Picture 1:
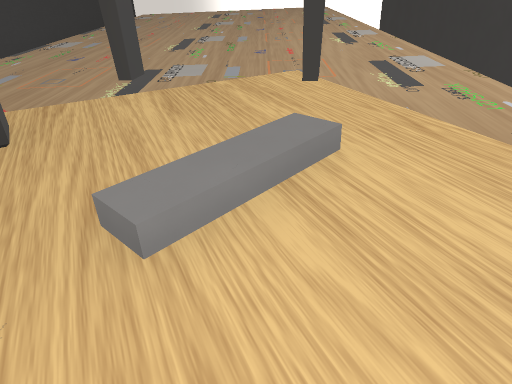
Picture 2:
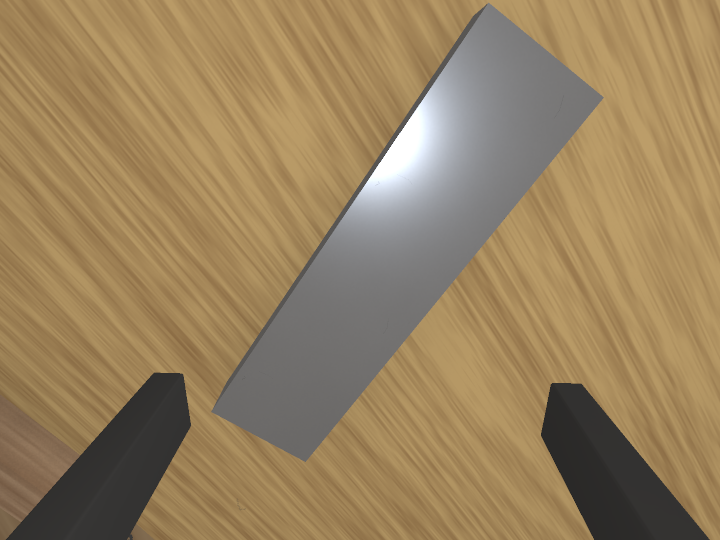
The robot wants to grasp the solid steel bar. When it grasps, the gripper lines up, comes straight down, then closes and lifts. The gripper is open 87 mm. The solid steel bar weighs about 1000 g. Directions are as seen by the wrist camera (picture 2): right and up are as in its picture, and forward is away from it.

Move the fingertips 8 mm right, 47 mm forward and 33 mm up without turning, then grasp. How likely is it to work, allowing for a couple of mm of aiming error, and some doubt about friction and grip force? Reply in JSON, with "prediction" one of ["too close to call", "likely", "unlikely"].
{"prediction": "unlikely"}
